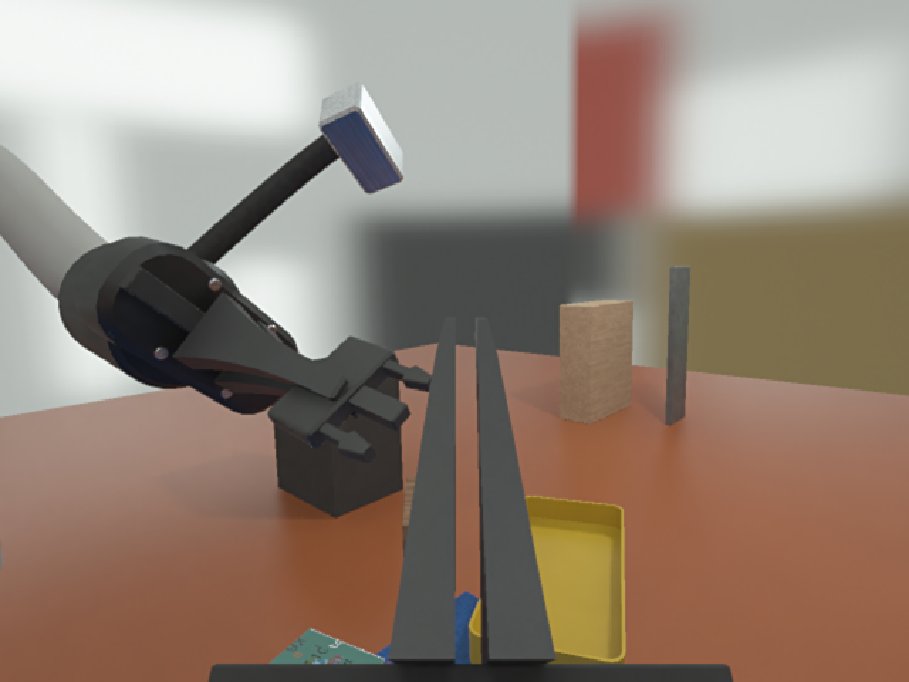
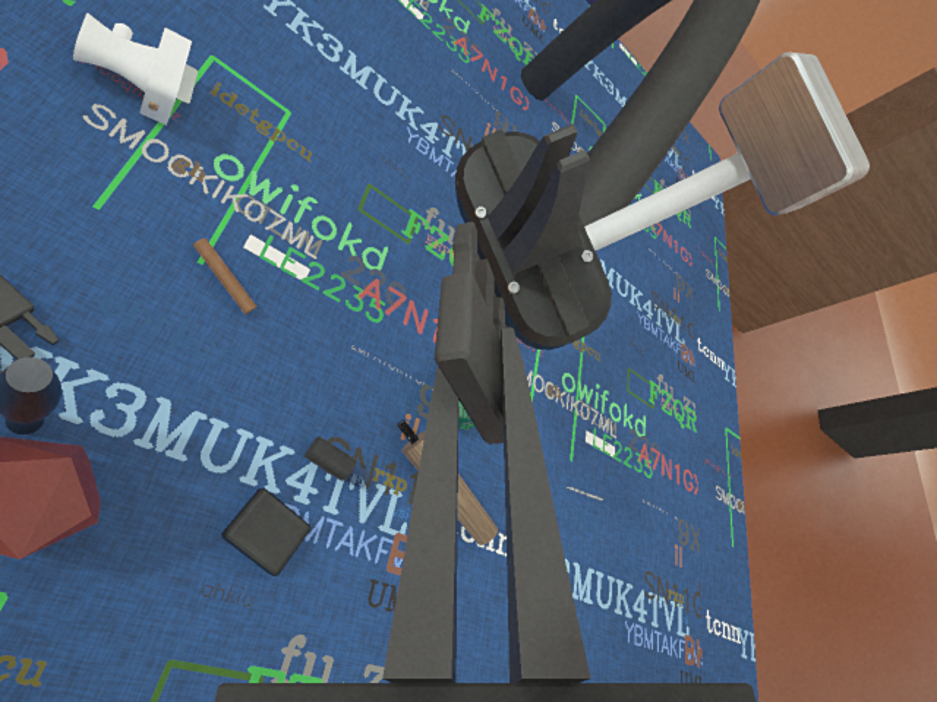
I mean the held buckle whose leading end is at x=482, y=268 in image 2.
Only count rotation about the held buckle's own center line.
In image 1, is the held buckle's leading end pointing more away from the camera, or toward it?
toward
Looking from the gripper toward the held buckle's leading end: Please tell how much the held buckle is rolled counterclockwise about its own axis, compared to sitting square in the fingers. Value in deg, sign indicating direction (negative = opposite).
17
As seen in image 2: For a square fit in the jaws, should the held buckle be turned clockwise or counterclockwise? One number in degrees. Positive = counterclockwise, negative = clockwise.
-17
